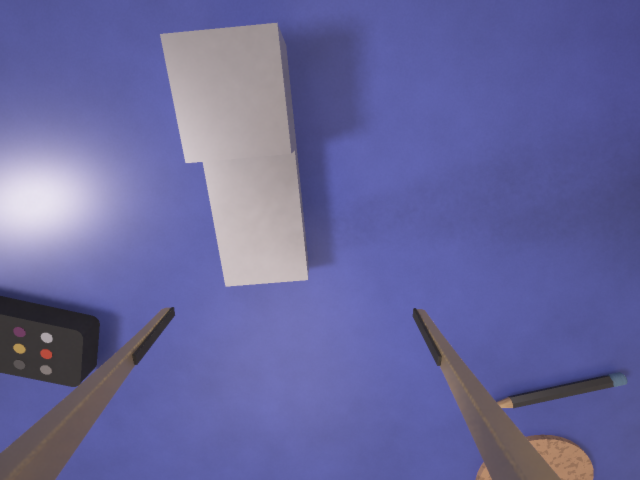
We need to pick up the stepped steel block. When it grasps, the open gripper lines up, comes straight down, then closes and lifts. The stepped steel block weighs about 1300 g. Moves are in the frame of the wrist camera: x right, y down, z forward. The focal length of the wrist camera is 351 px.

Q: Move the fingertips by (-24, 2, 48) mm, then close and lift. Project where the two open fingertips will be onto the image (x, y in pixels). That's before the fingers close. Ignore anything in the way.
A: (168, 297) and (348, 298)

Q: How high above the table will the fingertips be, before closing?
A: 25 mm

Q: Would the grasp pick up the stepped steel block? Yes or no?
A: No

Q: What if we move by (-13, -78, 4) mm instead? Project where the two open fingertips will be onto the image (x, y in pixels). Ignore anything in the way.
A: (149, 129) and (380, 131)

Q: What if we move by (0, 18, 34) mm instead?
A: (202, 333) and (395, 333)

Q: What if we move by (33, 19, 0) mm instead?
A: (253, 355) and (490, 355)

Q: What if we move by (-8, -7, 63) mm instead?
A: (205, 278) and (372, 279)

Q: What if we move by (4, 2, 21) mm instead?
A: (202, 307) and (410, 308)

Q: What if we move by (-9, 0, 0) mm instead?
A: (154, 311) and (392, 312)

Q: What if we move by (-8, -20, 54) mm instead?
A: (199, 258) and (374, 259)
